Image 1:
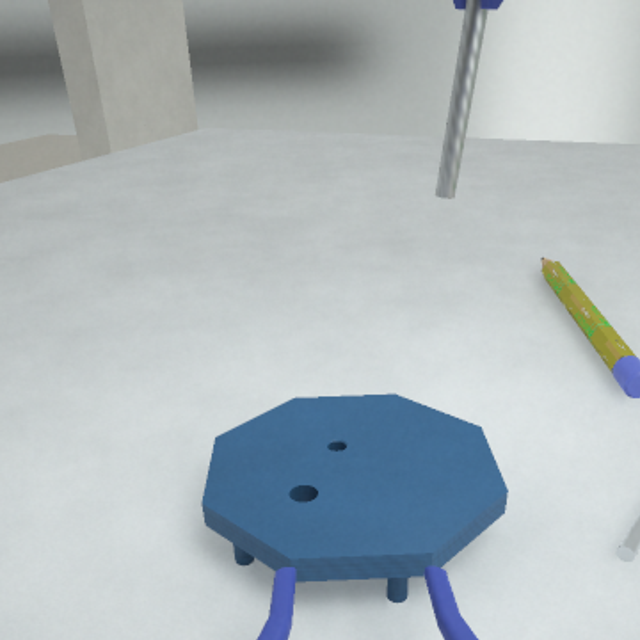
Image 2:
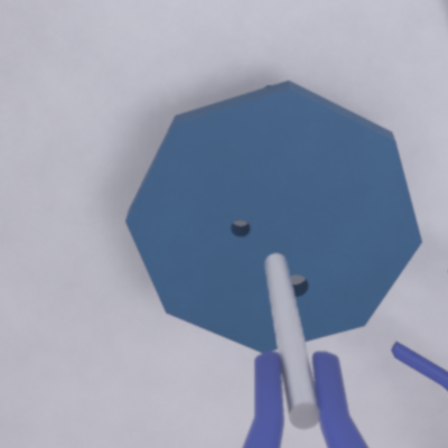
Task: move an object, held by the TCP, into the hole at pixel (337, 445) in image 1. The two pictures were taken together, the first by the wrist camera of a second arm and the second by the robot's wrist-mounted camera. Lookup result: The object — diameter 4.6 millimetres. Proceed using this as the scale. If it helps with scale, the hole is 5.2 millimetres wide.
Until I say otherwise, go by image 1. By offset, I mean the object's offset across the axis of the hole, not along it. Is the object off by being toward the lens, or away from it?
Away from the lens, 7.3 mm.
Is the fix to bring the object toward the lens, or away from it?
Toward the lens, 7.3 mm.
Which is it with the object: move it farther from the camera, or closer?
Move it closer to the camera, 7.3 mm.
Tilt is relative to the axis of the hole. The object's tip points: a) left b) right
a
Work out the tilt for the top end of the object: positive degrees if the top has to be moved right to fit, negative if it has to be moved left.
-6°
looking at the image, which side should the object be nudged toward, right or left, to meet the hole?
left
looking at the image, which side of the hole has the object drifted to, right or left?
right
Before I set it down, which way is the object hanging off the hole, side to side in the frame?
Right
